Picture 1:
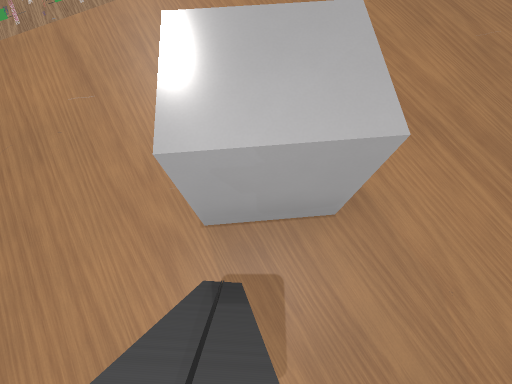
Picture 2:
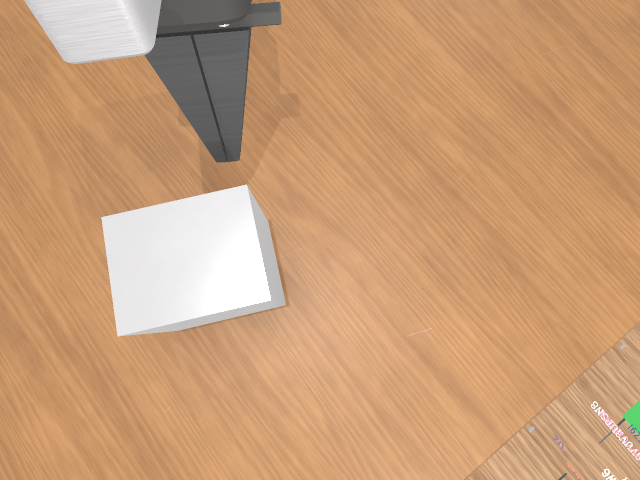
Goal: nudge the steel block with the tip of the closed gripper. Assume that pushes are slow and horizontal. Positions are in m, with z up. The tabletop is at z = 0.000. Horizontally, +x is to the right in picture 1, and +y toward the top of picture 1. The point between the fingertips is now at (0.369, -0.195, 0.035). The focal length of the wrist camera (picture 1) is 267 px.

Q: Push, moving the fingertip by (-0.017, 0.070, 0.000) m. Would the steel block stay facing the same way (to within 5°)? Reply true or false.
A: false

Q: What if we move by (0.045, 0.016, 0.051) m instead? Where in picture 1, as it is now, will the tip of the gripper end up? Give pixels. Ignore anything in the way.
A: (392, 206)

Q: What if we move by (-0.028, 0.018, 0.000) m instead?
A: (157, 242)

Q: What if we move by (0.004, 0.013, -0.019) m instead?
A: (237, 259)

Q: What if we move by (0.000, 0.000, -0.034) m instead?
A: (230, 290)

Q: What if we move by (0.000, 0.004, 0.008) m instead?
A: (220, 274)

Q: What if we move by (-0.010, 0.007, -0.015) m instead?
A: (204, 272)
